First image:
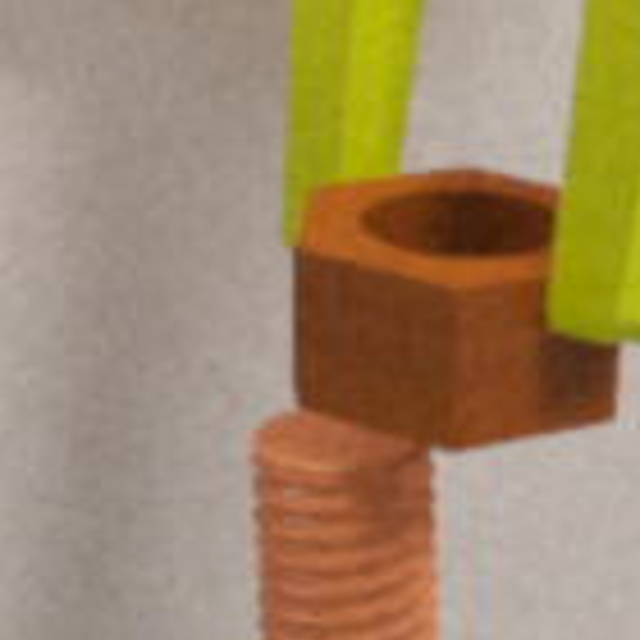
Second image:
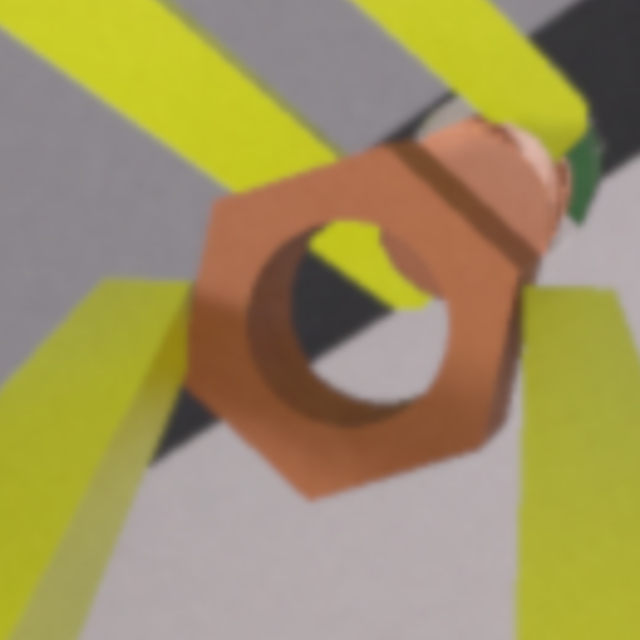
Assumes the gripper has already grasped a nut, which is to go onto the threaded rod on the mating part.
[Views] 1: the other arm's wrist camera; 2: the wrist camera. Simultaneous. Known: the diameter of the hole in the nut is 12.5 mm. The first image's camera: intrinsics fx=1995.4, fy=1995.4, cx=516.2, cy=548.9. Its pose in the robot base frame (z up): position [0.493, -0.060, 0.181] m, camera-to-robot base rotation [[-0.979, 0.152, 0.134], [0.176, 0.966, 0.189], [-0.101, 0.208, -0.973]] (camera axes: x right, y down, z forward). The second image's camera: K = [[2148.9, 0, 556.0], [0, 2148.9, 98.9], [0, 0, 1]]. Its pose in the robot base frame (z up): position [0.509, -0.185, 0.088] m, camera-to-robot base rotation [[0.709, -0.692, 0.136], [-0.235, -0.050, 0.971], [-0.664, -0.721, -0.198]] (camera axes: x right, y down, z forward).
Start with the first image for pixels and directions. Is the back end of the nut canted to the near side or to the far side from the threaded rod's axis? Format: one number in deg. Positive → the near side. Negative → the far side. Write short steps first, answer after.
If it were straight, the nut would be seen about 71° from end-on
It's seen about 66° from end-on
Its back end leans 71 - 66 = 5° to the near side, so its leading end points to the far side
So: 5
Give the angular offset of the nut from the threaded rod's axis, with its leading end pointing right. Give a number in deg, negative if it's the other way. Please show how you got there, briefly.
Leading end at [457, 379]
10 mm back along its center line: [463, 225]
If it were straight, that would be at [455, 221]
The difference has a component of 7.3 px right
At about 16.67 px/mm, that's 7.3 / 16.67 = 0.4 mm
Its back end leans asin(0.4 / 10) = 2° that way, so its leading end points left
So: -2
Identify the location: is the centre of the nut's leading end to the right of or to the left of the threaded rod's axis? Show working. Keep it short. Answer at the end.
Leading end at [457, 379], threaded rod at [341, 432]
Gap along the axis ≈ 3.6 mm
Pushed straight on, it lands at [458, 433]
Its miss has a component of 116.4 px right
Scale that way ≈ 15.91 px/mm
Offset = 116.4 / 15.91 = 7.3 mm
So: right
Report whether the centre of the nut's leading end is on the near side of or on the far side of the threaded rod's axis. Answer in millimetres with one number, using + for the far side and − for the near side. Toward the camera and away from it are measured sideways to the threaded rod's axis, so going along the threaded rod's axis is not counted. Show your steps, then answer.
Leading end at [457, 379], threaded rod at [341, 432]
Gap along the axis ≈ 3.6 mm
Pushed straight on, it lands at [458, 433]
Its miss has a component of 3.3 px to the near side
Scale that way ≈ 5.55 px/mm
Offset = 3.3 / 5.55 = 0.6 mm
So: -0.6
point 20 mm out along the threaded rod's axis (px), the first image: [329, 113]
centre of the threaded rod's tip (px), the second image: [464, 218]
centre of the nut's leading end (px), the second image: [382, 305]
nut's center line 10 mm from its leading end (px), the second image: [346, 324]
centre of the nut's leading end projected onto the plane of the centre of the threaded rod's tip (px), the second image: [389, 298]
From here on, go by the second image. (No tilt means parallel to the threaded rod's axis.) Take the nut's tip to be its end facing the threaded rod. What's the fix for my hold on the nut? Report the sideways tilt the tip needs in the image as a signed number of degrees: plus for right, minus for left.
-5°
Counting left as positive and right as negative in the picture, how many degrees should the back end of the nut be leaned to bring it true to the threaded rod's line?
-5°
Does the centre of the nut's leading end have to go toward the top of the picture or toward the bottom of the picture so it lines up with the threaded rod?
up
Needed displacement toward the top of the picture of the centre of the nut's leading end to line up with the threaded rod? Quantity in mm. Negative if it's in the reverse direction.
5.4
